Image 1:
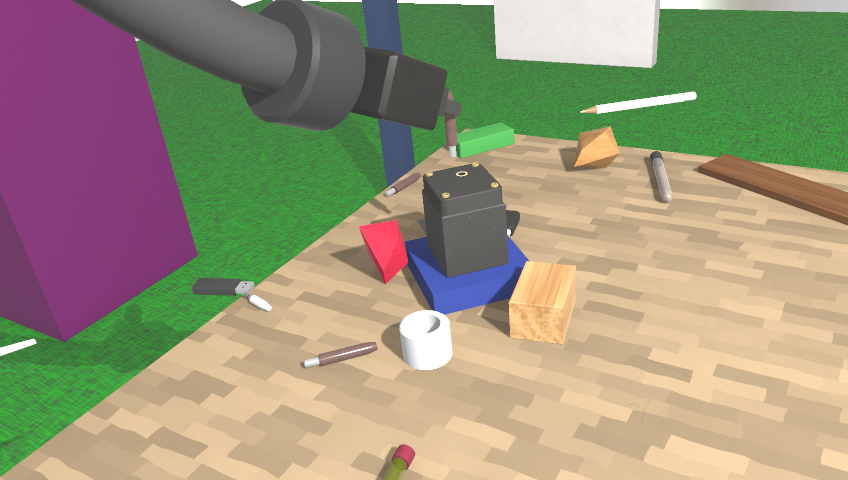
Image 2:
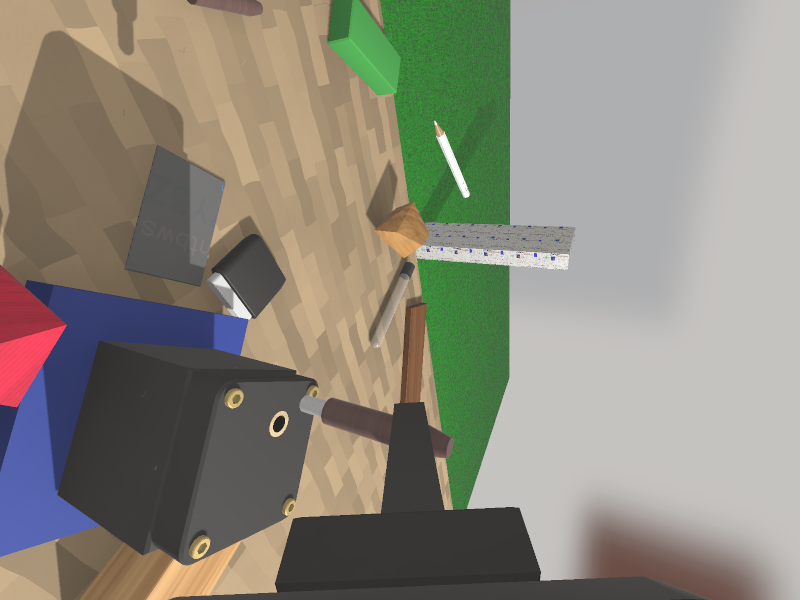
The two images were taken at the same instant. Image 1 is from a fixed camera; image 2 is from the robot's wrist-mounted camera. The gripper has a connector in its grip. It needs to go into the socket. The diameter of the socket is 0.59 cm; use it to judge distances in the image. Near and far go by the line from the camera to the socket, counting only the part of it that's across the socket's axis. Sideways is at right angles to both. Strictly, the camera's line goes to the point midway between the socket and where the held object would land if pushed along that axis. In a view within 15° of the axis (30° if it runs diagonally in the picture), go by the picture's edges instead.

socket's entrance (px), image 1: (461, 173)
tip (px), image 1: (453, 157)
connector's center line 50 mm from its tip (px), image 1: (448, 95)
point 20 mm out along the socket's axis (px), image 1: (459, 149)
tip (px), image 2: (303, 402)
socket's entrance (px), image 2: (279, 423)
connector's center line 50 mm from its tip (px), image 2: (442, 445)
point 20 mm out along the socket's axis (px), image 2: (324, 439)
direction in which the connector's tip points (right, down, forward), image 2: [-0.89, -0.12, 0.44]
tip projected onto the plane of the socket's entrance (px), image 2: (279, 395)
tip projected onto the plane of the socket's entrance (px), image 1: (454, 169)

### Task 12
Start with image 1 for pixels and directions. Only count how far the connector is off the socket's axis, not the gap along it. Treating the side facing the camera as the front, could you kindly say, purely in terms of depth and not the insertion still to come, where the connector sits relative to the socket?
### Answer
Behind it

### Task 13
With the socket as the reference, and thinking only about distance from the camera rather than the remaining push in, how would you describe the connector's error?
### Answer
Further from the camera than the target

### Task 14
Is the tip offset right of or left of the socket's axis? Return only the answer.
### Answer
left

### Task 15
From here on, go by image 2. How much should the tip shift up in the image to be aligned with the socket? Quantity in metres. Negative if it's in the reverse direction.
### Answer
-0.0090

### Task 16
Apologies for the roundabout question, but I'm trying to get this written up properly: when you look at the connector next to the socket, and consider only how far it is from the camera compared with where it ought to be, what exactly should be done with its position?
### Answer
Move it farther from the camera

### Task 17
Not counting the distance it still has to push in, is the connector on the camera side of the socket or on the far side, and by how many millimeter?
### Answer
On the camera side, 5.6 mm.
